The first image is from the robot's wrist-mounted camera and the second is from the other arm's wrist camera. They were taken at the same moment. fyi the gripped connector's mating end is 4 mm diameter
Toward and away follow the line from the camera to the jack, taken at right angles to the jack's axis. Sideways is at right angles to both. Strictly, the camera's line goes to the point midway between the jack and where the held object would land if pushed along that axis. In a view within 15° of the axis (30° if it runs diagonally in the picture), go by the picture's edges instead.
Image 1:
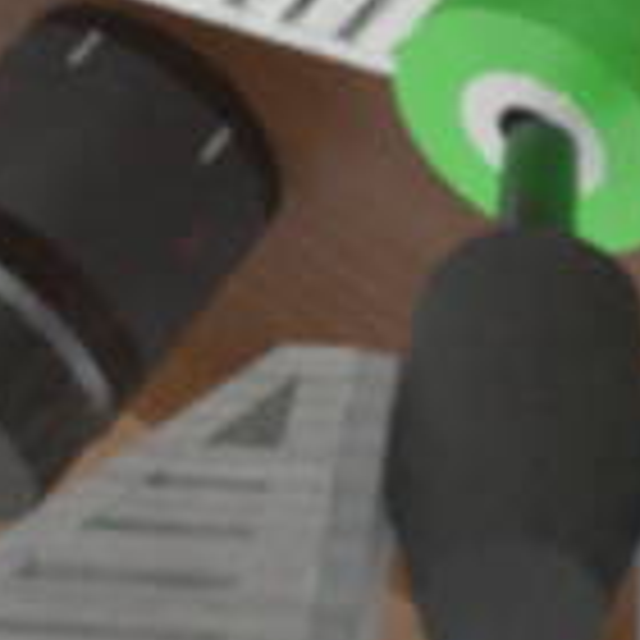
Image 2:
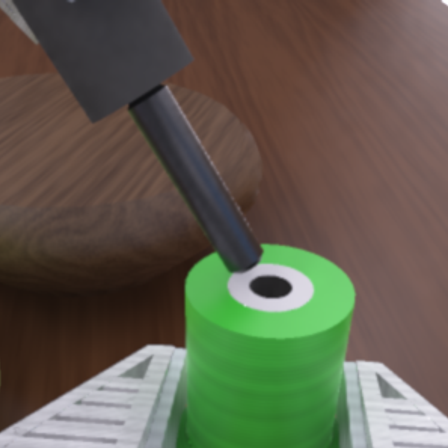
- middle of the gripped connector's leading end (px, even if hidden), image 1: (541, 150)
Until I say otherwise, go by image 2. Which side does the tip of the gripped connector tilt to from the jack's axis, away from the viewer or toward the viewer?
toward
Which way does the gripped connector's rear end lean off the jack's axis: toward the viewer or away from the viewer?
away
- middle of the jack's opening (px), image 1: (532, 136)
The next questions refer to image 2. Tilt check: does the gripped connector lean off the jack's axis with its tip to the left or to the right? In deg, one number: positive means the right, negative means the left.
+33.1
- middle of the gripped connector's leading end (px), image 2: (248, 265)
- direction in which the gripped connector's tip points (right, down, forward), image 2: [0.48, 0.76, 0.43]
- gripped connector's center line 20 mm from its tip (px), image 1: (528, 353)
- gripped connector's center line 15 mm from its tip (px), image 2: (162, 123)
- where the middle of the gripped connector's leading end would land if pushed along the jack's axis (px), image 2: (247, 283)
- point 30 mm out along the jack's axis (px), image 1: (216, 579)
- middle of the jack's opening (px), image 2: (270, 287)
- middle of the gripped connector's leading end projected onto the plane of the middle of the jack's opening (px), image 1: (559, 124)
